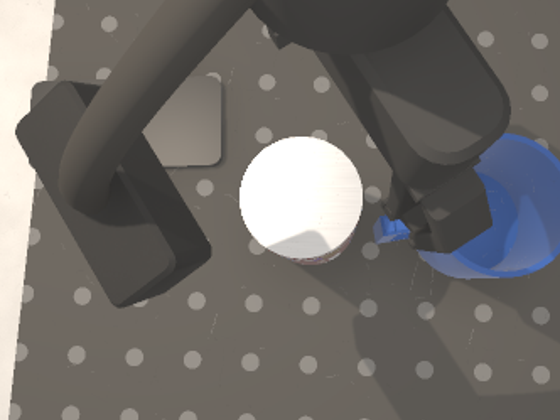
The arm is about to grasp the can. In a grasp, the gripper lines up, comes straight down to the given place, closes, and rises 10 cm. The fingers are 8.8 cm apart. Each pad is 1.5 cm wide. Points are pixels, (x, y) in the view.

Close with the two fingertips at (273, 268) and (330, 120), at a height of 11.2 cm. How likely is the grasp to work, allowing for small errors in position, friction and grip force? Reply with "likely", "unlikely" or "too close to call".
likely
